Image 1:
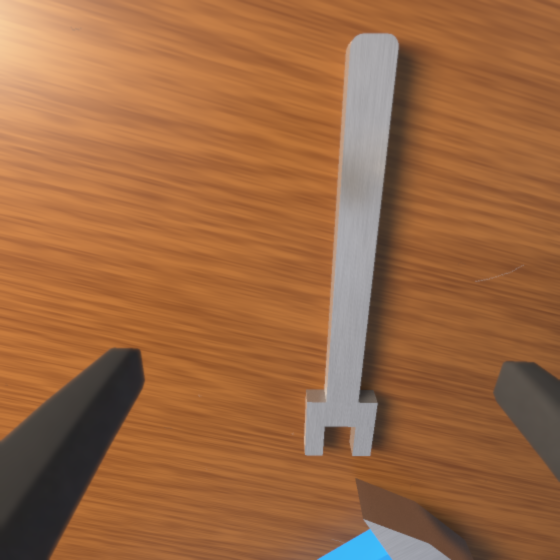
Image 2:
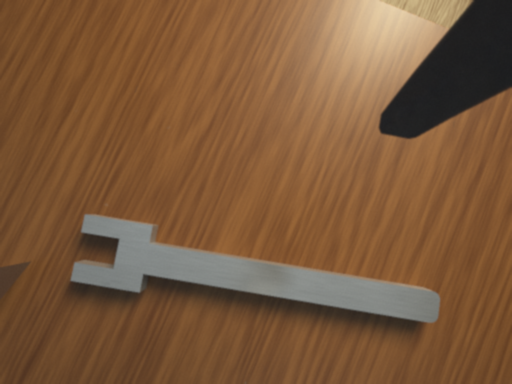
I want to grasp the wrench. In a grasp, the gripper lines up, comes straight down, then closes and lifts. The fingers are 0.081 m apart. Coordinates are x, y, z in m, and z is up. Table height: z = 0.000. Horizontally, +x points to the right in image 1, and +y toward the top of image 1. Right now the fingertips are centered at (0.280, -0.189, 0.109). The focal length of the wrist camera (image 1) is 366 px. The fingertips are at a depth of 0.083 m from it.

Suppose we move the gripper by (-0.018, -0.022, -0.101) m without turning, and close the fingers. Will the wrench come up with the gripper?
No

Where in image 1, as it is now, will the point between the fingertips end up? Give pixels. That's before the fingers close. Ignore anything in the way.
(264, 279)

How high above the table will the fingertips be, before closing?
0.008 m

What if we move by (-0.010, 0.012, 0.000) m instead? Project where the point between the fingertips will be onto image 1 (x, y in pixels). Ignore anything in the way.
(277, 327)

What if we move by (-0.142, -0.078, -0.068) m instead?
(11, 410)
